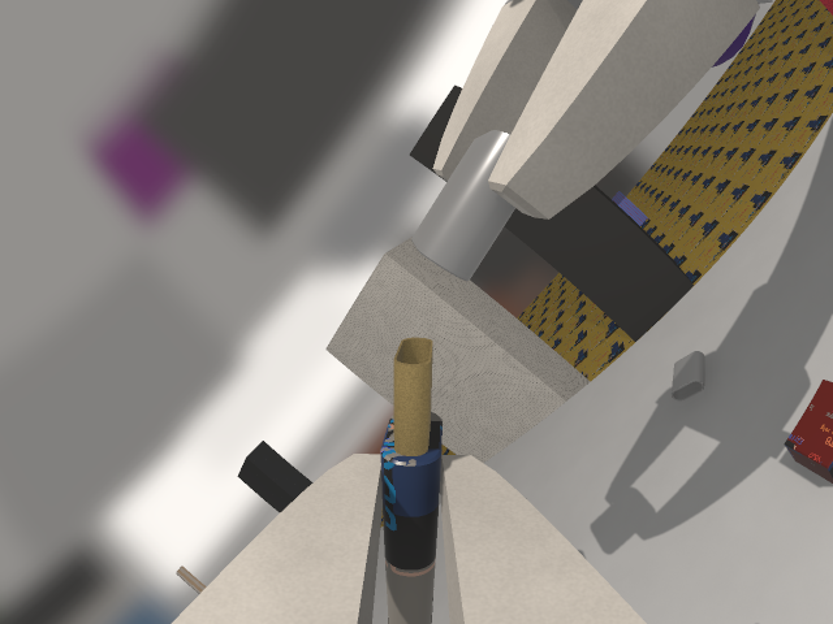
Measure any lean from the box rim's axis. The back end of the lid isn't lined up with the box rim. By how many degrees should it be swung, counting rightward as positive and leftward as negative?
-31°
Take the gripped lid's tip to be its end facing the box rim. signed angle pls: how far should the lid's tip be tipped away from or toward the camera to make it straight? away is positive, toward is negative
-3°
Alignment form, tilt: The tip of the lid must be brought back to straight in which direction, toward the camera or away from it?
The tip must be brought back 3° toward the camera.
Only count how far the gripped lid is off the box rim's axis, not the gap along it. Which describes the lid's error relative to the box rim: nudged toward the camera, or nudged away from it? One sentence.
It's nudged away from the camera.
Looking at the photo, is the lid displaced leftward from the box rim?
No
